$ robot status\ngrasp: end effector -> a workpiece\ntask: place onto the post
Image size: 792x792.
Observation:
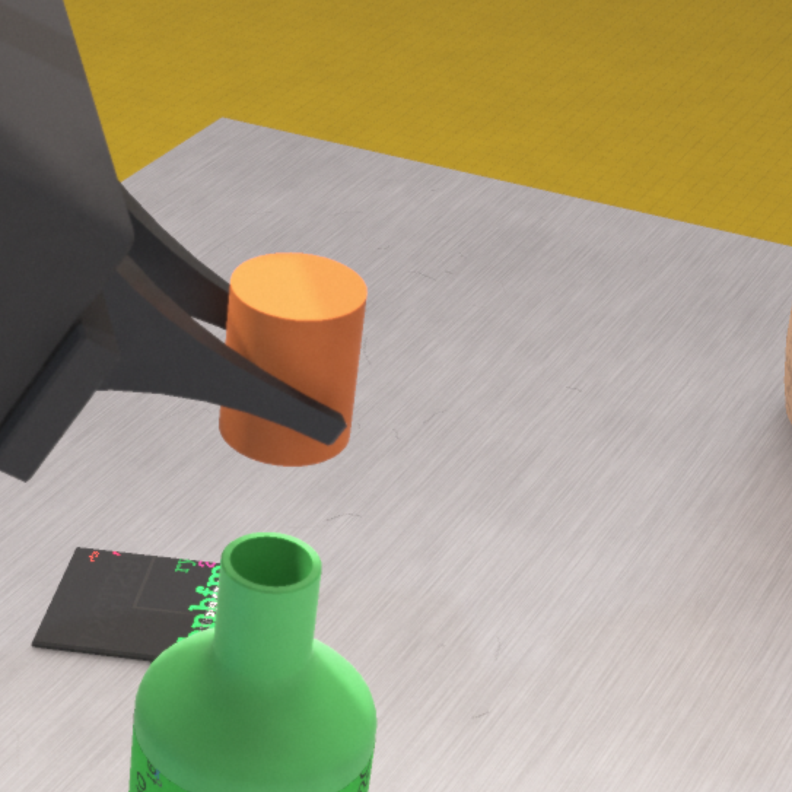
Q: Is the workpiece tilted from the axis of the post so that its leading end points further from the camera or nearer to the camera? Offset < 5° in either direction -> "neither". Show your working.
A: Leading end at (284, 430)
20 mm back along its center line: (295, 317)
If it were straight, that would be at (295, 318)
The difference has a component of 0.3 px further from the camera
At about 3.39 px/mm, that's 0.3 / 3.39 = 0.1 mm
Its rear end leans asin(0.1 / 20) = 0° that way
So: neither
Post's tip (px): (271, 561)
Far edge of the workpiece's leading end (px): (287, 395)
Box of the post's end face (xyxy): [220, 530, 321, 592]
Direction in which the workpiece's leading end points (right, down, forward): [-0.07, 0.86, 0.50]
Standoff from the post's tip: 24.8 mm
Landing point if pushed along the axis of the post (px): (270, 560)
